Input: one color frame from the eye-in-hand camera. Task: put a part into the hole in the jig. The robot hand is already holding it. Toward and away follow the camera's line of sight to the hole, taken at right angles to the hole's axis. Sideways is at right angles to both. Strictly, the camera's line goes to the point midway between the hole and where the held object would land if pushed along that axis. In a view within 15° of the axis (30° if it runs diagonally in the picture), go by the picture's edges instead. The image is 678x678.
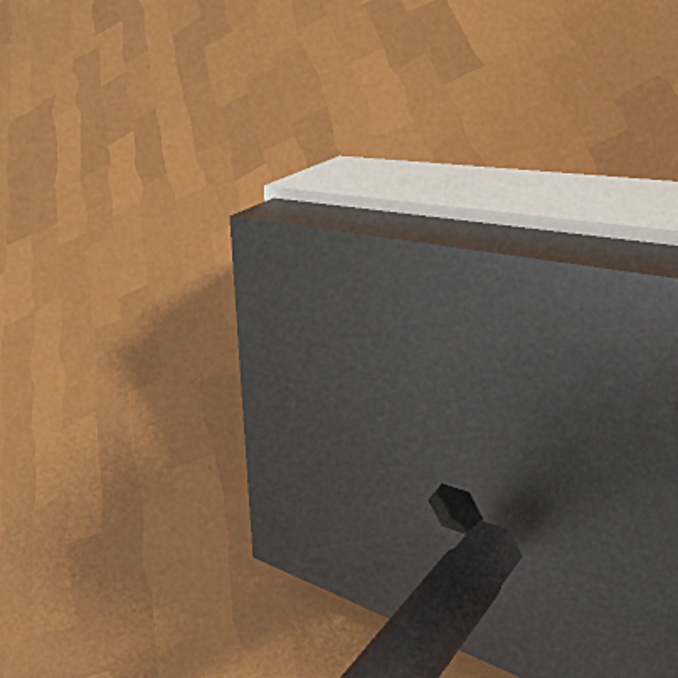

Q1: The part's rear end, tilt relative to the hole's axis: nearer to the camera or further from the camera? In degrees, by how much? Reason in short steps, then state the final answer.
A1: If it were straight, the part would be seen about 41° from end-on
It's seen about 35° from end-on
Its rear end leans 41 - 35 = 6° nearer to the camera, so its leading end points further from the camera
=> nearer, 6°

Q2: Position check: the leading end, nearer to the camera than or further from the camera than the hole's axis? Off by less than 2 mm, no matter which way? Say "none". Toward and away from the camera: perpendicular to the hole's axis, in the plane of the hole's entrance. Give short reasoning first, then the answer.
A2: Leading end at [493, 545], hole at [455, 509]
Gap along the axis ≈ 6.1 mm
Pushed straight in, it lands at [510, 527]
Its miss has a component of 24.6 px nearer to the camera
Scale that way ≈ 4.66 px/mm
Offset = 24.6 / 4.66 = 5.3 mm
=> nearer

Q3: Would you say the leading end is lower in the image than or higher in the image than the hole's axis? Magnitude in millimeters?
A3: lower, 7.8 mm
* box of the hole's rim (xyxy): [429, 484, 481, 534]
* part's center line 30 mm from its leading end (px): [415, 645]
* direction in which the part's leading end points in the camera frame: [0.65, -0.26, 0.71]
